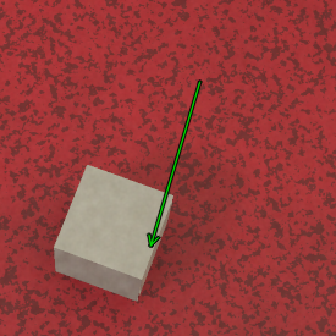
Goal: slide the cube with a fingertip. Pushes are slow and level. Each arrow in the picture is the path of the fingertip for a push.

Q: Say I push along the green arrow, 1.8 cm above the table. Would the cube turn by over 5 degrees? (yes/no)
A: yes
